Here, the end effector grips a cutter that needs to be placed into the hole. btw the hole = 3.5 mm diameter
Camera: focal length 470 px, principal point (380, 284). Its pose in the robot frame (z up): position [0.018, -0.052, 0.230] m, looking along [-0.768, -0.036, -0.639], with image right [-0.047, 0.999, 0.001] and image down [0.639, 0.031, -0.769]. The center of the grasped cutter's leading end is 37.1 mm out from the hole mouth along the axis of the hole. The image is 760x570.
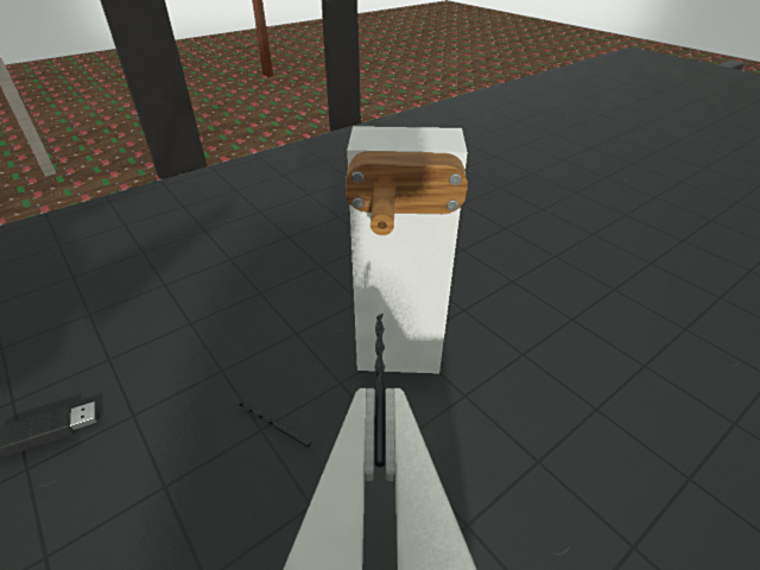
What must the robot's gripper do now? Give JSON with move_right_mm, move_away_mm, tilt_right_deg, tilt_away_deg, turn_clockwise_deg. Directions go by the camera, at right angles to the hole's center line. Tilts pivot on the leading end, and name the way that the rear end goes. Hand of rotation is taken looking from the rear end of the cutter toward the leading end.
{"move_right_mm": -1.6, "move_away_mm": -10.9, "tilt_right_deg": -3, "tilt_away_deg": -2, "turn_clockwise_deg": 0}

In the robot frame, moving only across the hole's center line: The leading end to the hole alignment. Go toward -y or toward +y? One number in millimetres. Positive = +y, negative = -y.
-1

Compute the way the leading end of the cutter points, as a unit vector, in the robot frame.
[-1.00, -0.05, 0.03]

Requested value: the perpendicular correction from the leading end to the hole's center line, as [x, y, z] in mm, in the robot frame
[0.0, -1.0, 11.0]

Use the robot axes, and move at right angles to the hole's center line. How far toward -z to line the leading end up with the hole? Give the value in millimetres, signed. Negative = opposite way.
-11

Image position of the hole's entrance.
(382, 225)

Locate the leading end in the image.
(379, 316)

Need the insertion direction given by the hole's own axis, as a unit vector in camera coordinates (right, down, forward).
[0.05, -0.64, 0.77]

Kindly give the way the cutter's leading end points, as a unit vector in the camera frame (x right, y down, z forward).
[0.00, -0.66, 0.75]

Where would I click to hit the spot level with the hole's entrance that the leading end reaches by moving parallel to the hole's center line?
(384, 249)

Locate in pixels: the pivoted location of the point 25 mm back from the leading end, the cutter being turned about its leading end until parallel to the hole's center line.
(375, 376)

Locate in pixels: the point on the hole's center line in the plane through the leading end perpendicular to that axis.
(376, 290)
